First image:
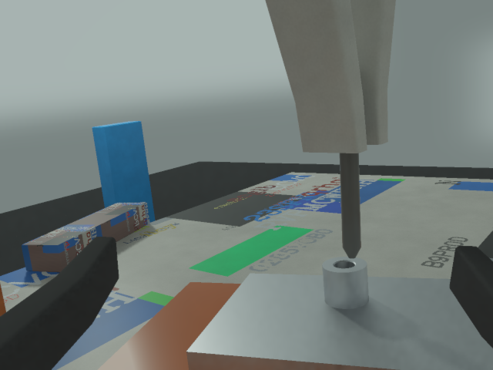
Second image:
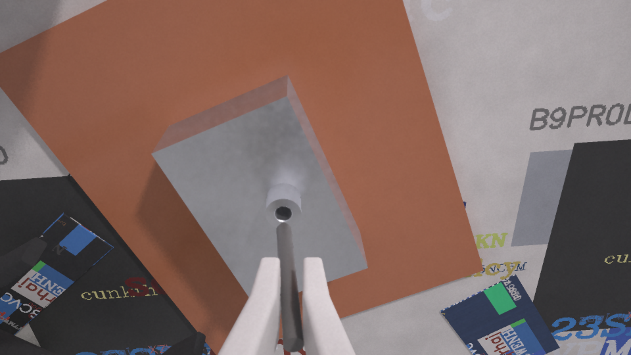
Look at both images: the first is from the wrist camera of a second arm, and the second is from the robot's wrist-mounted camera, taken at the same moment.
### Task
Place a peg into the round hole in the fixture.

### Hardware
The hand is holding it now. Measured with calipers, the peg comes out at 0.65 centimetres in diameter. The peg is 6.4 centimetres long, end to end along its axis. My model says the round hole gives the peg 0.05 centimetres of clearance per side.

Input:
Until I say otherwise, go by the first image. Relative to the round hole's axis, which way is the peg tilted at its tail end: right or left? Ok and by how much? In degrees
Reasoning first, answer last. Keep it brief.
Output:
Tip at (352, 257)
30 mm back along its center line: (349, 172)
If it were straight, that would be at (346, 173)
The difference has a component of 2.9 px right
At about 3.01 px/mm, that's 2.9 / 3.01 = 1.0 mm
Its tail end leans asin(1.0 / 30) = 2° that way, so its tip points left
=> 2° right
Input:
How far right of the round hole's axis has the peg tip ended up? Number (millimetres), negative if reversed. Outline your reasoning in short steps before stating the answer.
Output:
Tip at (352, 257), round hole at (344, 264)
Gap along the axis ≈ 3.0 mm
Pushed straight in, it lands at (352, 265)
Its miss has a component of 8.1 px right
Scale that way ≈ 2.89 px/mm
Offset = 8.1 / 2.89 = 2.8 mm
=> 2.8
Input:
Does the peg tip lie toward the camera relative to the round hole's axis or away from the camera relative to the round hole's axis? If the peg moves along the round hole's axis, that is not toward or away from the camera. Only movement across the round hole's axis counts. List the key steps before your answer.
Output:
The first image: tip at (352, 257), round hole at (344, 264)
The second image: tip at (283, 224), round hole at (283, 214)
Let g be the gap along the axis, d the offset away from the first image's camera, and s the offset to the right in the first image
s ≈ 2.8 mm
In the first image it looks 2.2 mm out along the axis: 0.93 g + 0.36 d = 2.2
In the second image it looks 0.2 mm across the axis (right is positive): 0.82 d + 0.57 s = 0.2
Solving: g = 3.0 mm, d = -1.7 mm
=> Toward
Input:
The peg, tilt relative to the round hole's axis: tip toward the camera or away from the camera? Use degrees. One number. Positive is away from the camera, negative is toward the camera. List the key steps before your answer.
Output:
Tip at (352, 257)
30 mm back along its center line: (349, 172)
If it were straight, that would be at (346, 173)
The difference has a component of 1.0 px away from the camera
At about 0.56 px/mm, that's 1.0 / 0.56 = 1.8 mm
Its tail end leans asin(1.8 / 30) = 3° that way, so its tip points toward the camera
=> -3
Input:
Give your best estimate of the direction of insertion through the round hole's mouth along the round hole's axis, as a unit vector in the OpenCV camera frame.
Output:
[0.10, 0.98, 0.20]
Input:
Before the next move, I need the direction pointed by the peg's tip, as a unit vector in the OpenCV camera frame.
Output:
[0.06, 0.99, 0.15]
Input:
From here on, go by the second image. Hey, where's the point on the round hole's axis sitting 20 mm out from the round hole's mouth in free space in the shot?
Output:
(282, 242)
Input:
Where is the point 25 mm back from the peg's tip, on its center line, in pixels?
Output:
(286, 261)
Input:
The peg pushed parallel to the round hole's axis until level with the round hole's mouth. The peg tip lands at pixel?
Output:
(283, 220)
